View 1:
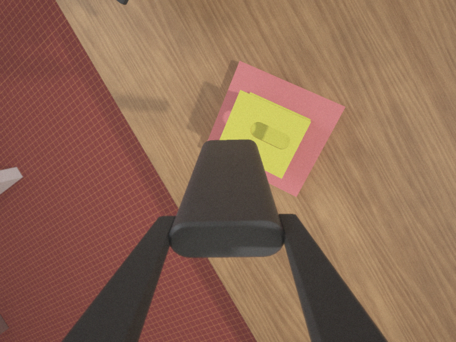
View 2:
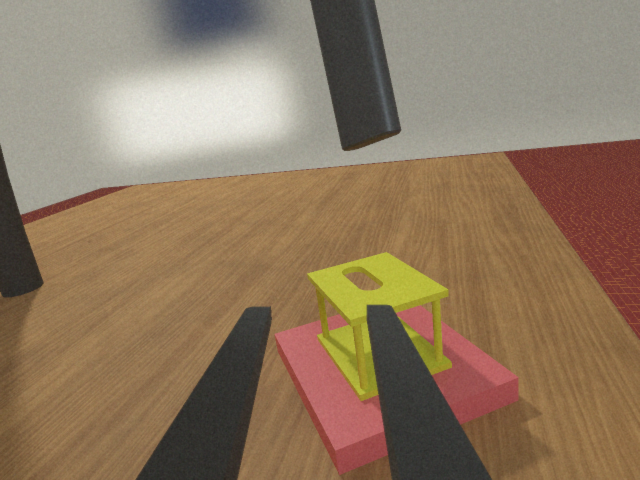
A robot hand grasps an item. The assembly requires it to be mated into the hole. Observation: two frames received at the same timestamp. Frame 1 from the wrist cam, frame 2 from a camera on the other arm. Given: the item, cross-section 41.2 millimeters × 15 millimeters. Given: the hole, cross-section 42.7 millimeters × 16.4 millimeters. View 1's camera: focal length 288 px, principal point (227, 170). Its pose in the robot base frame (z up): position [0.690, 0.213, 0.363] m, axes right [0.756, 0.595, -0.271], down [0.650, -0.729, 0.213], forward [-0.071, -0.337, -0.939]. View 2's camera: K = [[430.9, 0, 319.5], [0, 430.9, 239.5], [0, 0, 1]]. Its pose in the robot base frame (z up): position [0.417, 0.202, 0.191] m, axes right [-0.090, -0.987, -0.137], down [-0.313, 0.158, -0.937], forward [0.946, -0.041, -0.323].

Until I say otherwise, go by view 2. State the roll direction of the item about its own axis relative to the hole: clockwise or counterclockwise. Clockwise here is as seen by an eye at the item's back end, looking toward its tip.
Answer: counterclockwise
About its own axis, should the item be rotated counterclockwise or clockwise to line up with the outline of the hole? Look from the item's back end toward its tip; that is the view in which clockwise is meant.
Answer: clockwise
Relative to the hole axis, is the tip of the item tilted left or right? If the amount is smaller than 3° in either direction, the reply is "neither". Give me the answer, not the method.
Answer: right
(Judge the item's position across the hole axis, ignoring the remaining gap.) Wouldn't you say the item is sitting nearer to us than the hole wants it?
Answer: Yes
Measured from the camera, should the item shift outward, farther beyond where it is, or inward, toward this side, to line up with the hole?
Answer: Outward
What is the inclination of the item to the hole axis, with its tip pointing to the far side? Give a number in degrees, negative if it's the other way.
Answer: -15.5
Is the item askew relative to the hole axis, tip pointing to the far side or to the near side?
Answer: near side
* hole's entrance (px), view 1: (269, 135)
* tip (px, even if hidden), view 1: (229, 149)
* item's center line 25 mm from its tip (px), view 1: (229, 159)
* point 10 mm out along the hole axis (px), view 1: (268, 136)
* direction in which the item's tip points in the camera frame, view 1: [0.02, -0.34, 0.94]
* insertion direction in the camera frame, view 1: [0.27, -0.21, 0.94]
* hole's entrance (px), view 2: (361, 277)
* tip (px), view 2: (370, 142)
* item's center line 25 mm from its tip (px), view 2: (361, 99)
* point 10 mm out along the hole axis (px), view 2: (359, 263)
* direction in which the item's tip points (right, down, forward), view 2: [0.21, 0.98, 0.05]
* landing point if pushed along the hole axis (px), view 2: (384, 282)
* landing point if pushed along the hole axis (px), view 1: (252, 136)
